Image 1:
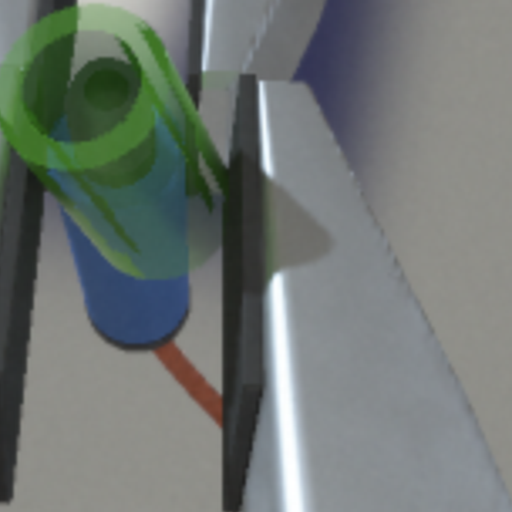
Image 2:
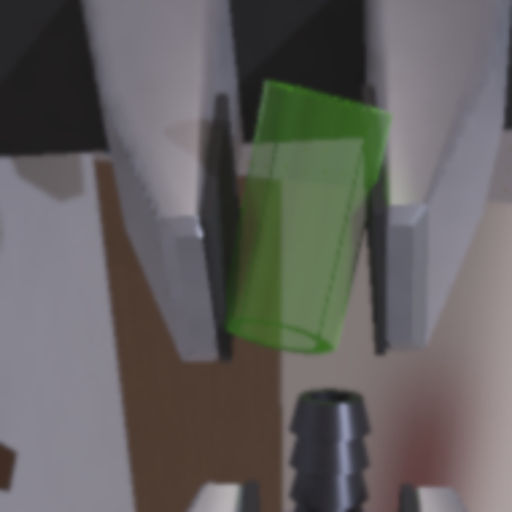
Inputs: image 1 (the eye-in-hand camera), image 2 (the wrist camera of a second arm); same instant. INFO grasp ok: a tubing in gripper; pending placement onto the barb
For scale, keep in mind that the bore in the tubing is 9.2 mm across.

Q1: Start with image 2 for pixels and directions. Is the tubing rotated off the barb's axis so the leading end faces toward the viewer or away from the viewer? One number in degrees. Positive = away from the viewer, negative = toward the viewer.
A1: 2
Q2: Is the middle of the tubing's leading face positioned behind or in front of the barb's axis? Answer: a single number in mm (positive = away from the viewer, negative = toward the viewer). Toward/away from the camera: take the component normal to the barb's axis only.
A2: 13.4
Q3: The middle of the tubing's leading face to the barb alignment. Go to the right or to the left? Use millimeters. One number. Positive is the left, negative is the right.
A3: -5.7
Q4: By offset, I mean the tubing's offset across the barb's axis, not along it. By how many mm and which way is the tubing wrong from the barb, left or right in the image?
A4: 5.7 mm left
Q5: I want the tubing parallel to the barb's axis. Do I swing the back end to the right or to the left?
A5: left
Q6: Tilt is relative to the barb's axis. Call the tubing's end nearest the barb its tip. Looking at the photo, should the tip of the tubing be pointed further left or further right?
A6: It should be pointed further right.
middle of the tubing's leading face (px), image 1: (163, 209)
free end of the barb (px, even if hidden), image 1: (106, 89)
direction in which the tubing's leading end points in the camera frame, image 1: [0.23, 0.33, 0.92]
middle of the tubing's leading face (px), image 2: (278, 335)
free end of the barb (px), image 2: (330, 396)
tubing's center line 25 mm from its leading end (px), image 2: (329, 98)
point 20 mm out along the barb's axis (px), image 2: (334, 191)
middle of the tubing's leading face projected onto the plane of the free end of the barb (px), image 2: (278, 366)
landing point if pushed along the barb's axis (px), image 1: (164, 222)
